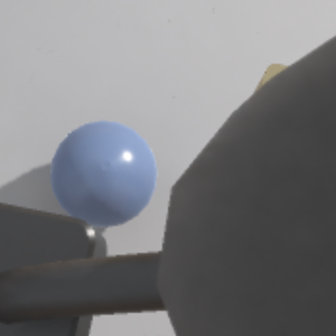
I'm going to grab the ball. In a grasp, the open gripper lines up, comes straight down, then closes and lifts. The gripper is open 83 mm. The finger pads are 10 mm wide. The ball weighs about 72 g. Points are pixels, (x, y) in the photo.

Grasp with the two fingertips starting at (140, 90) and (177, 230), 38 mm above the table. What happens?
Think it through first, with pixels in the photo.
Way in: clear.
The fingers overlap it by 7 mm from their tips.
They only catch its edge, so the first finger pushes it aside.
Answer: A finger catches its edge, and pushes it aside.
